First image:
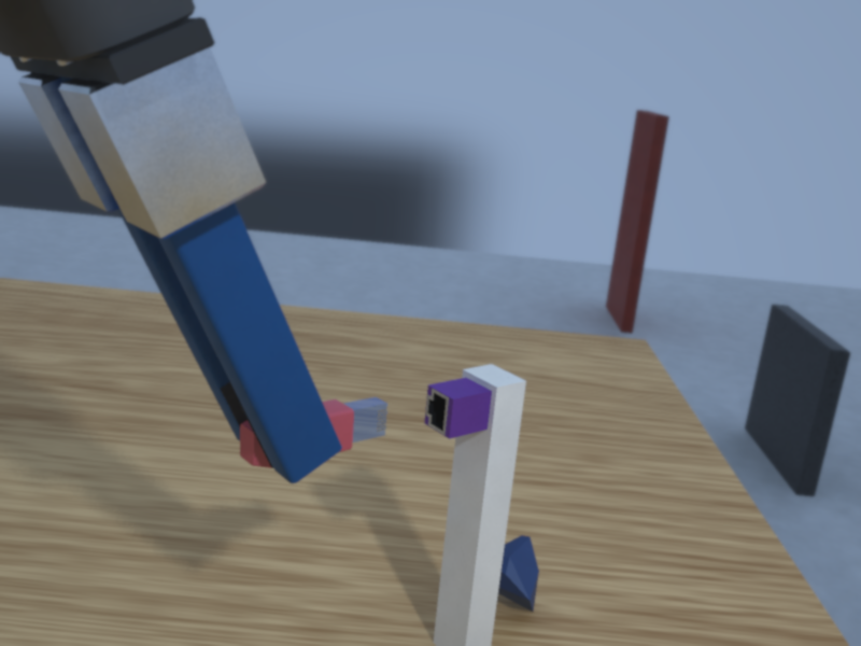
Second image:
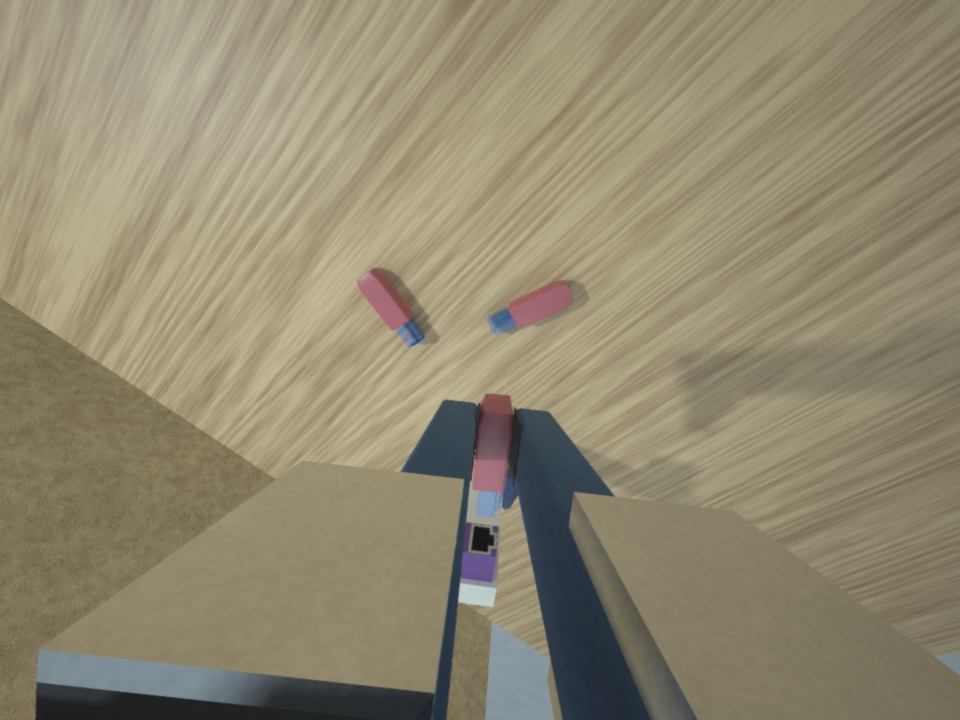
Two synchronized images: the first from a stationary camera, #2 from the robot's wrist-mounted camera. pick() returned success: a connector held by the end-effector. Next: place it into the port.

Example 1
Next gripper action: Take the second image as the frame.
Twist the connector 2° clockwise, as seen from its back end. Shift the connector 3 mm away from the camera. Then guide it straight in.
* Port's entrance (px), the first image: [438, 411]
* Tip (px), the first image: [381, 415]
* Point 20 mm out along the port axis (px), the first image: [393, 422]
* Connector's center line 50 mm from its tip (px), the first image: [247, 444]
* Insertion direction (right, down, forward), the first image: [0.79, -0.11, 0.60]
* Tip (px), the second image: [485, 504]
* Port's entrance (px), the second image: [480, 538]
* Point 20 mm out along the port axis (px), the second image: [485, 507]
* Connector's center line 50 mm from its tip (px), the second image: [497, 403]
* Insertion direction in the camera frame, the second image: [-0.10, 0.86, 0.50]
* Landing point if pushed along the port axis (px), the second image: [479, 545]
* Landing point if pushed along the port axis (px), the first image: [439, 403]
